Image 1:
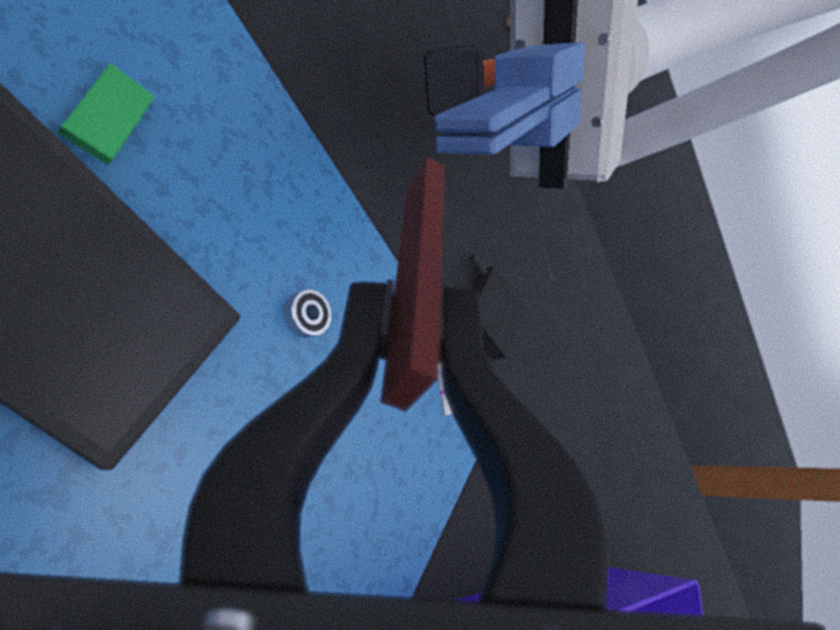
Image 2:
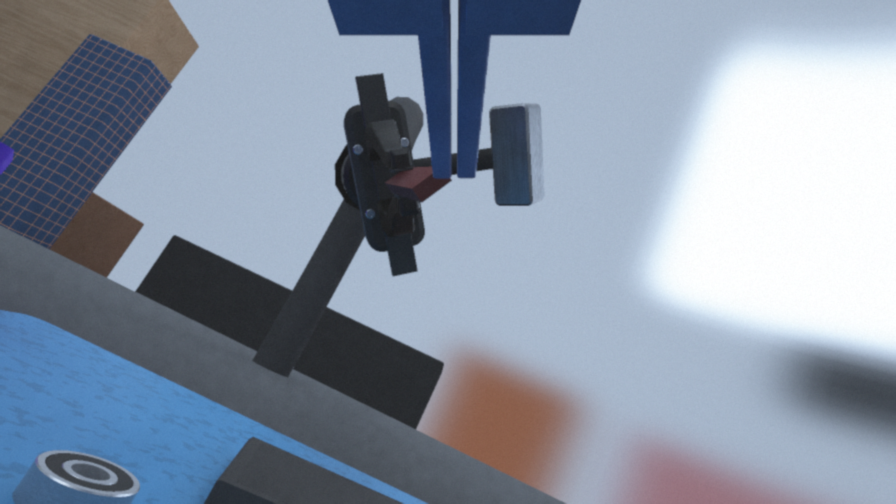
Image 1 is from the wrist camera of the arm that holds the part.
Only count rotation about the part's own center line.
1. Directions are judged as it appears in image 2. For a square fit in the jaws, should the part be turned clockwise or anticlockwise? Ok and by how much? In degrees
26° clockwise
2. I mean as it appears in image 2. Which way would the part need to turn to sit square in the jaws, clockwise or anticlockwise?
clockwise
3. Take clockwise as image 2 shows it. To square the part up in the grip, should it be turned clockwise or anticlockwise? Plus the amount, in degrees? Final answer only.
26° clockwise
